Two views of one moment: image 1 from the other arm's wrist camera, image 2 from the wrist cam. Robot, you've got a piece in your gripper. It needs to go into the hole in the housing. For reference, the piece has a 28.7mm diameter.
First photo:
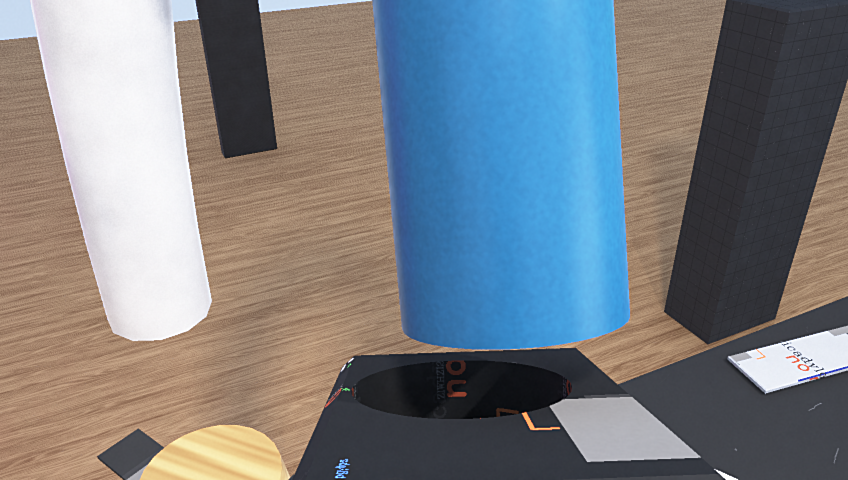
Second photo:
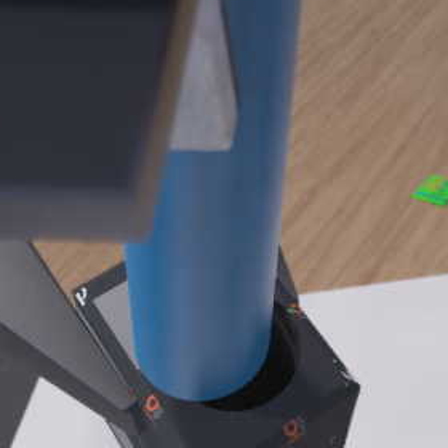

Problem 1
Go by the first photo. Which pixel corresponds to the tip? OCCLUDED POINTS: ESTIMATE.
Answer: [513, 318]

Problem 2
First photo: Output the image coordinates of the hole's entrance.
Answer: [460, 385]

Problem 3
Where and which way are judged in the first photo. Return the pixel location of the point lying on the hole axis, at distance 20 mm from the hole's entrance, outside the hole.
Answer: [456, 234]

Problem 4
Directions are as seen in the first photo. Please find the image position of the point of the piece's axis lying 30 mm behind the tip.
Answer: [496, 80]

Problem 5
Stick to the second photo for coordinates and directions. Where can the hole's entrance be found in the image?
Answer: [236, 347]

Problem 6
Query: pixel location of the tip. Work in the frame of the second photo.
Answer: [202, 337]

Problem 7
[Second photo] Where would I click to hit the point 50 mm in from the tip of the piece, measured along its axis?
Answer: [202, 197]

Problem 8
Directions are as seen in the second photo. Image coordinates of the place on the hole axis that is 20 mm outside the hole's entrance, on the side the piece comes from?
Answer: [237, 307]

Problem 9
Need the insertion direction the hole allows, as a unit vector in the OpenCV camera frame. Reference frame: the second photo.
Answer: [-0.13, 0.64, 0.76]

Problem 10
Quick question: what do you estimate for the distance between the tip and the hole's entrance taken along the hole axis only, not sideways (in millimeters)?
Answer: 9 mm

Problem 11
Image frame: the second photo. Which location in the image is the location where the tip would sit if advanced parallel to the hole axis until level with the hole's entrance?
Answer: [203, 354]

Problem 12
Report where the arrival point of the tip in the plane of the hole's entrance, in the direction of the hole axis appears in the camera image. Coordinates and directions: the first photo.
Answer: [515, 388]

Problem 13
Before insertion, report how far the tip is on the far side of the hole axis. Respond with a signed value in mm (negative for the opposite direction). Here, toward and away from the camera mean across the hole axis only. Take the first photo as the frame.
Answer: -2

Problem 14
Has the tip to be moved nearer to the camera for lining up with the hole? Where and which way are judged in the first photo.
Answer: no

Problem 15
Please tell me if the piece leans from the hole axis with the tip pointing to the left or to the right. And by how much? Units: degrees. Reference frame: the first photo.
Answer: right, 2.7°

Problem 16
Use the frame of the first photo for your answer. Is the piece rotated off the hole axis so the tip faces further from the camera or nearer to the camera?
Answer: further

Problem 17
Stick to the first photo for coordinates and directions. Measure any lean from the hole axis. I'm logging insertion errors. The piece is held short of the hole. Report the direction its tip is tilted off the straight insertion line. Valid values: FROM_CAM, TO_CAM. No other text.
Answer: FROM_CAM

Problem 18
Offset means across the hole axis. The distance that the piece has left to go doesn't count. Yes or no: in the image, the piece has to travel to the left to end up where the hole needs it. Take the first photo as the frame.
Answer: Yes

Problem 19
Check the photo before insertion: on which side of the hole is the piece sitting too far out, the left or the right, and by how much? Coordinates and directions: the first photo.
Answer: The right, 7 mm

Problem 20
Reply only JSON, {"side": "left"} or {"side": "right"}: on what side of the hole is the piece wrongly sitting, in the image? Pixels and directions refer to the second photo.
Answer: {"side": "left"}

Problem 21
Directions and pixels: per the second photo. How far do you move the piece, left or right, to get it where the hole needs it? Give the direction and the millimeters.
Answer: 7 mm right

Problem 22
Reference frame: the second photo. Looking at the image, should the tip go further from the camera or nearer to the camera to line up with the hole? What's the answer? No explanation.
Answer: further

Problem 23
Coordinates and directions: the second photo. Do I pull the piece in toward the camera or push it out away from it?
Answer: Push it out away from the camera, 1 mm.
